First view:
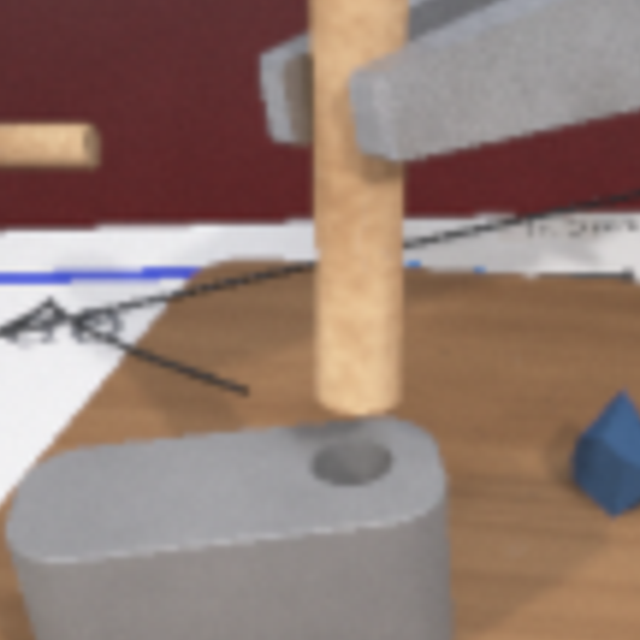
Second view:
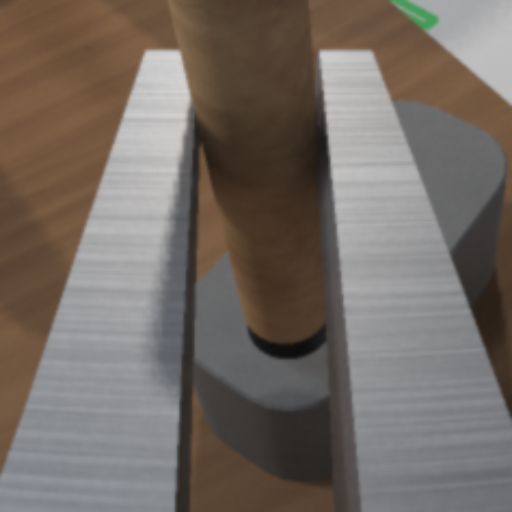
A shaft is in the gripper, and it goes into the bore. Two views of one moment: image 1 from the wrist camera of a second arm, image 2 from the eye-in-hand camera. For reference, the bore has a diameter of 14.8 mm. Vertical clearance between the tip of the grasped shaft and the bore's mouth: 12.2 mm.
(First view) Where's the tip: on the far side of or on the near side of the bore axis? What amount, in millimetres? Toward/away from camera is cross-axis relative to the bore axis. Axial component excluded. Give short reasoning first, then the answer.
The first view: tip at [359, 395], bore at [351, 462]
The second view: tip at [286, 303], bore at [289, 323]
Let g be the gap along the axis, d the offset away from the first view's camera, and s the offset to the right in the first view
s ≈ 2.4 mm
In the first view it looks 11.6 mm out along the axis: 0.84 g + 0.54 d = 11.6
In the second view it looks 3.3 mm out along the axis: 0.51 g - 0.63 d - 0.59 s = 3.3
Solving: g = 12.2 mm, d = 2.4 mm
So: far side, 2.4 mm
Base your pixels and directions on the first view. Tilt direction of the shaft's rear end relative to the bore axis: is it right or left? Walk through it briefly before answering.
Tip at [359, 395]
50 mm back along its center line: [359, 104]
If it were straight, that would be at [333, 111]
The difference has a component of 27.1 px right
At about 6.55 px/mm, that's 27.1 / 6.55 = 4.1 mm
Its rear end leans asin(4.1 / 50) = 5° that way, so its tip points left
So: right
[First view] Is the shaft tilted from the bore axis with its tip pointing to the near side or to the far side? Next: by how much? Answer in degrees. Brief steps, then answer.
If it were straight, the shaft would be seen about 60° from end-on
It's seen about 65° from end-on
Its rear end leans 65 - 60 = 5° to the far side, so its tip points to the near side
So: near side, 5°
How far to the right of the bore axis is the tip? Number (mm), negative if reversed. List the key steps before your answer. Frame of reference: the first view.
Tip at [359, 395], bore at [351, 462]
Gap along the axis ≈ 12.2 mm
Pushed straight in, it lands at [364, 454]
Its miss has a component of 13.4 px right
Scale that way ≈ 5.65 px/mm
Offset = 13.4 / 5.65 = 2.4 mm
So: 2.4
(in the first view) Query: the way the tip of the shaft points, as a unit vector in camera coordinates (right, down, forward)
[-0.07, 0.87, 0.49]
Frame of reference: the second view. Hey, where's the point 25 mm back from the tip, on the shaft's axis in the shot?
[274, 232]
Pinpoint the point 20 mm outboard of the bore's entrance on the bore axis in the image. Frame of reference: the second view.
[280, 261]
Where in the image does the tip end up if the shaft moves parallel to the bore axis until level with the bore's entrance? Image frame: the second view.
[291, 339]
